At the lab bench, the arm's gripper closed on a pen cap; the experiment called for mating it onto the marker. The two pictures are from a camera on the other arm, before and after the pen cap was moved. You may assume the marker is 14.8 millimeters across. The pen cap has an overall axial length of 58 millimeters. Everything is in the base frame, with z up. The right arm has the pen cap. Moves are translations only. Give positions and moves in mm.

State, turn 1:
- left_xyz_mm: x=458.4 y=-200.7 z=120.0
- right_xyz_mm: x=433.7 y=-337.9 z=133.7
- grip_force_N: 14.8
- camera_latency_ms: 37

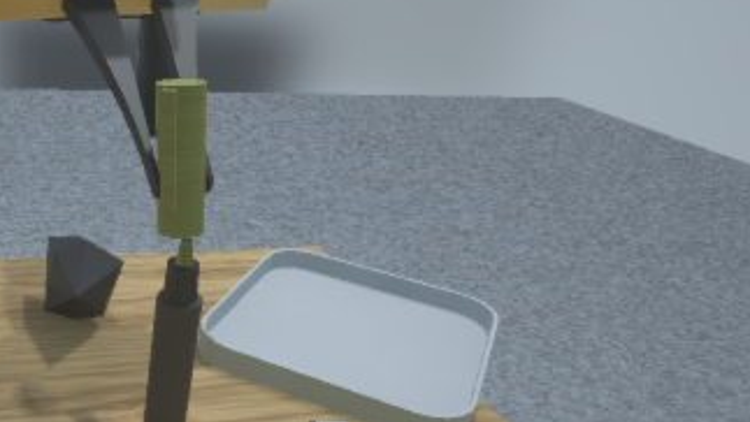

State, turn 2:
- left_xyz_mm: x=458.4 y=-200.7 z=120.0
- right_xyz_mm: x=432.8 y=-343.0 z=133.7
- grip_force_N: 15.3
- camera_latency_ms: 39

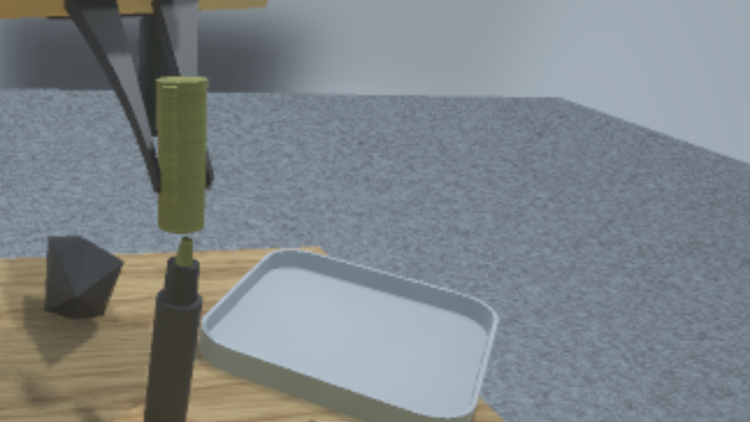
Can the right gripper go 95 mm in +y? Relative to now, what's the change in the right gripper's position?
x=0.0 y=95.0 z=0.0
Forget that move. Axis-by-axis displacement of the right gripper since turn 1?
x=-0.9 y=-5.1 z=0.0
